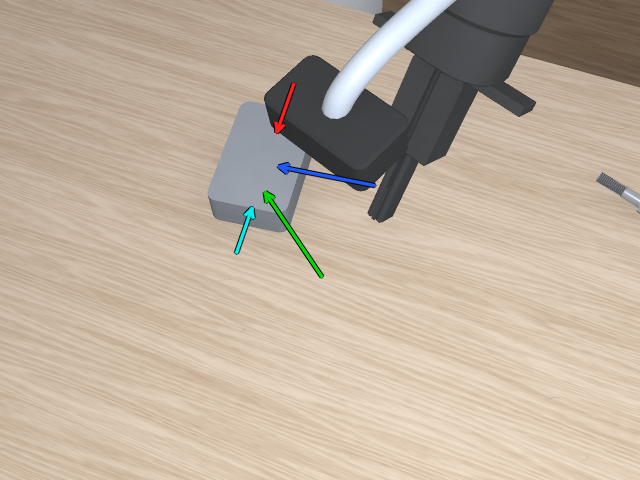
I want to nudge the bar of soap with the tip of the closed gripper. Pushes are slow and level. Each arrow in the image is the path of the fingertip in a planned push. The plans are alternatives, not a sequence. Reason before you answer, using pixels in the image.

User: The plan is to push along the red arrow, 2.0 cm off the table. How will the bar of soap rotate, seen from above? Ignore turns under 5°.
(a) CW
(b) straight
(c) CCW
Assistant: Center of mass: (264, 165)
Path: (293, 84) to (277, 131)
Looking along the push, its line passes 0.3 cm left of the center of mass.
That leaves almost no lever to turn it.
Answer: b

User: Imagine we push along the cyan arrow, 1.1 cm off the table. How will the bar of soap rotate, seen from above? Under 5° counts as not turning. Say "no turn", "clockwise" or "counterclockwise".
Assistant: Center of mass: (264, 165)
Path: (236, 252) to (251, 208)
Looking along the push, its line passes 0.1 cm right of the center of mass.
That leaves almost no lever to turn it.
Answer: no turn

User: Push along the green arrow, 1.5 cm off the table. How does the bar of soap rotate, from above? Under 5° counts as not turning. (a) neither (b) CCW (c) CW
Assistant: Center of mass: (264, 165)
Path: (321, 276) to (265, 192)
Looking along the push, its line passes 1.1 cm left of the center of mass.
Pushing on the left turns it clockwise.
Answer: c
